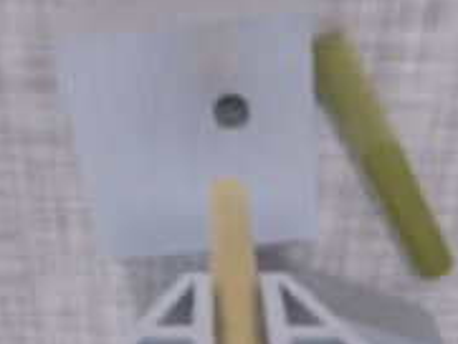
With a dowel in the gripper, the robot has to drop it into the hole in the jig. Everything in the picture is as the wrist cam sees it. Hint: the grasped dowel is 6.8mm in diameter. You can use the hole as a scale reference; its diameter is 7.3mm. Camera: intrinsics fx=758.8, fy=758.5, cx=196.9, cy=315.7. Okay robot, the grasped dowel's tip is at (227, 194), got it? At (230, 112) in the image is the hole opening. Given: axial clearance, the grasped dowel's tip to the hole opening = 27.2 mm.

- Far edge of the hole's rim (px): (232, 129)
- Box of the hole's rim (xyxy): [212, 95, 248, 130]
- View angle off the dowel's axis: 26°
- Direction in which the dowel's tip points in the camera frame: [0.00, -0.57, 0.82]
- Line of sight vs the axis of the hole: 23°
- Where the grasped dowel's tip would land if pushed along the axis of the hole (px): (221, 130)
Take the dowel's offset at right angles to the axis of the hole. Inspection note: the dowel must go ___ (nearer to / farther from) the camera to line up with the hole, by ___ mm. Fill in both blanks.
Nearer to, 3.6 mm
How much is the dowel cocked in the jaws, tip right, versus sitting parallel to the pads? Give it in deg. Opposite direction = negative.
0
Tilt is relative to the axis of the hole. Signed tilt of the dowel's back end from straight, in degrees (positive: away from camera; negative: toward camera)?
-3°
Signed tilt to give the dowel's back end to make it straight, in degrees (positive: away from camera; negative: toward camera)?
+3°
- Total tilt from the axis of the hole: 3°
